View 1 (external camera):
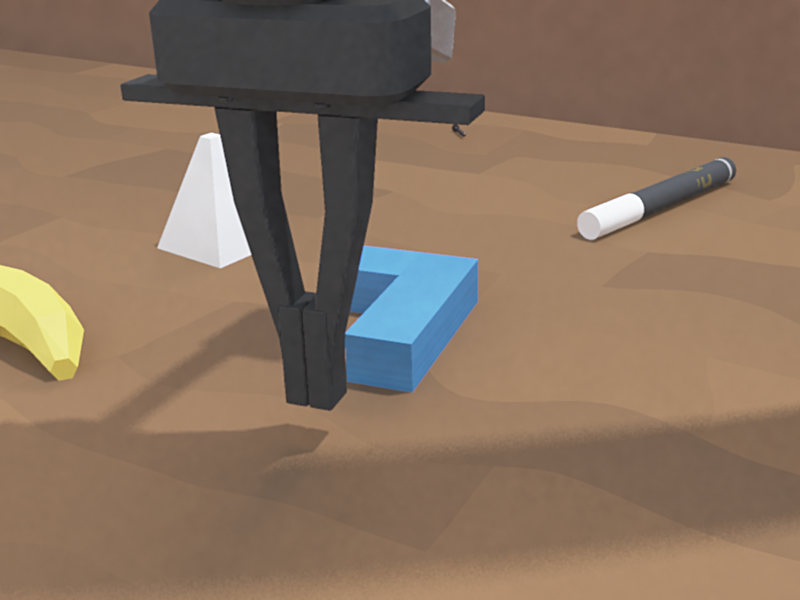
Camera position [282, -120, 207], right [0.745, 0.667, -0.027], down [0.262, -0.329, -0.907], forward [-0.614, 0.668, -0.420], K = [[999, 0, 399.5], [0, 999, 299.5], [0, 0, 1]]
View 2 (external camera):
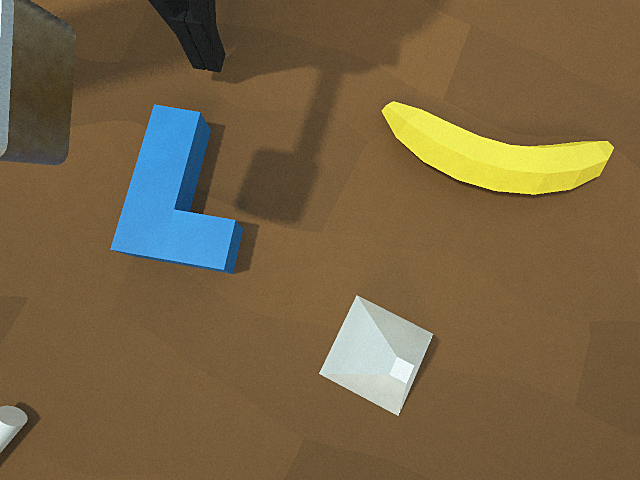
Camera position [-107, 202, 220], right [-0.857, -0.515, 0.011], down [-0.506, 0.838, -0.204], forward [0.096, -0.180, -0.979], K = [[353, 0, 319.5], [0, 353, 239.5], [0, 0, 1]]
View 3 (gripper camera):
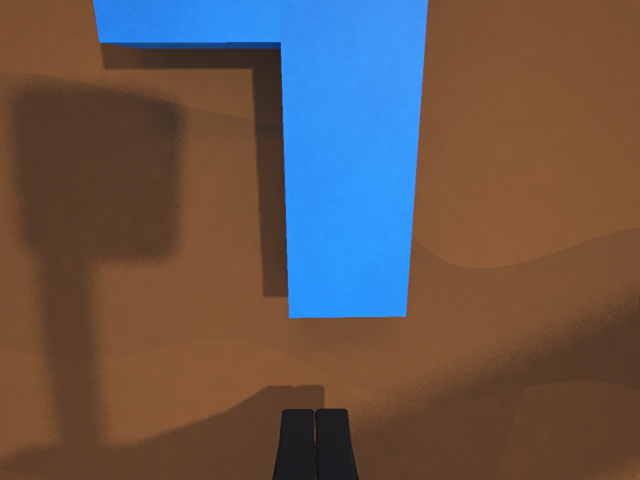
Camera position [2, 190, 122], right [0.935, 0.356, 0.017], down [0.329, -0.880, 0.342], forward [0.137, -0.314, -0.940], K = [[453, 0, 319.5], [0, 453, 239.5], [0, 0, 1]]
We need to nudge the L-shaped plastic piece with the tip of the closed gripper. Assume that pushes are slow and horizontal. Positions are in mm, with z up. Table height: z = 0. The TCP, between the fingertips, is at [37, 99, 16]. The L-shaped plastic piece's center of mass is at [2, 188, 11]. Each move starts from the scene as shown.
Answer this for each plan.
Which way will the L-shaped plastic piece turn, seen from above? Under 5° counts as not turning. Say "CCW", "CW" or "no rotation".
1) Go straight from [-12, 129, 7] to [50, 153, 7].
CCW
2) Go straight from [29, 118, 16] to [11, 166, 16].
no rotation
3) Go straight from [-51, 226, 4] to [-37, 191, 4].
CCW
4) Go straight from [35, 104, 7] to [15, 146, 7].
no rotation
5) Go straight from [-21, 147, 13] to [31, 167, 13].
CCW
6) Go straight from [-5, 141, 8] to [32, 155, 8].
CCW
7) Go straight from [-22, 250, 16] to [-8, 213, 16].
no rotation
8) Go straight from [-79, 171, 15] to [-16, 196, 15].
CW
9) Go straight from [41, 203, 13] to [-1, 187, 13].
no rotation
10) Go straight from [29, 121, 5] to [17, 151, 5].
no rotation
